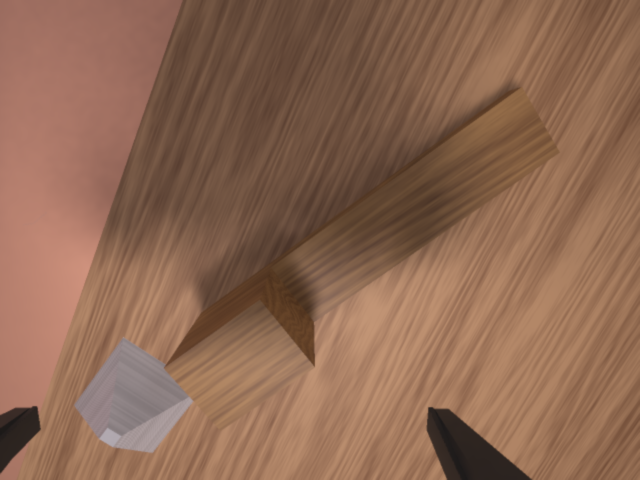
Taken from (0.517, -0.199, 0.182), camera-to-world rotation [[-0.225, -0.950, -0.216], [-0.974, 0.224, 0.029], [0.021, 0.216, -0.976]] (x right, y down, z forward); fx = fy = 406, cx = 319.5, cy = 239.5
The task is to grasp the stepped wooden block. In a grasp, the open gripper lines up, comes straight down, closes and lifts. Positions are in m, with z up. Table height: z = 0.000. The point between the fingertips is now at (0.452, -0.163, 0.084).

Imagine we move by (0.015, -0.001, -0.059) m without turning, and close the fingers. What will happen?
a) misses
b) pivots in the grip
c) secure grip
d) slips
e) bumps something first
d

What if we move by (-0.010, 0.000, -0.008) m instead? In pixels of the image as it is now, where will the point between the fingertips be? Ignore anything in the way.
(249, 427)

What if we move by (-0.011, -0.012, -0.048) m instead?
(294, 357)

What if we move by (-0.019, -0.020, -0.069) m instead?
(317, 345)

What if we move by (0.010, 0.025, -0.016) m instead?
(158, 374)
